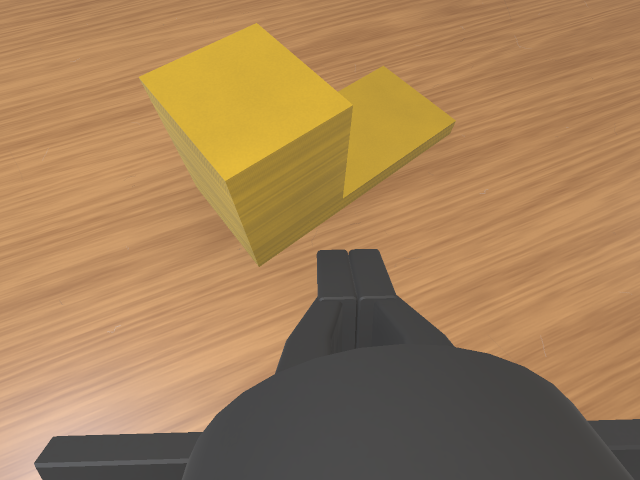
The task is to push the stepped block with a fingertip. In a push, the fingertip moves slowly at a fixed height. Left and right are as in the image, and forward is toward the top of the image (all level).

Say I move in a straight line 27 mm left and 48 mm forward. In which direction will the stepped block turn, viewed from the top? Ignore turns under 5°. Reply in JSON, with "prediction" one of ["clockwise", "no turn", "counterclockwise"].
{"prediction": "clockwise"}

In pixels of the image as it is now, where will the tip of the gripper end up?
[280, 175]

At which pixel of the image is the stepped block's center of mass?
[283, 149]

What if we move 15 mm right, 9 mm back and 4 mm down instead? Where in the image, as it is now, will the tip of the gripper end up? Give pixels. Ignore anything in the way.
[388, 305]

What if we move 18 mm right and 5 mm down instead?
[392, 284]

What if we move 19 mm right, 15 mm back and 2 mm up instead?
[403, 318]

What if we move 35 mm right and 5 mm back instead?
[442, 292]

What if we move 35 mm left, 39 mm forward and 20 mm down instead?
[267, 215]

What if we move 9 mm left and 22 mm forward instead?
[323, 228]

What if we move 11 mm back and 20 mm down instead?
[344, 322]
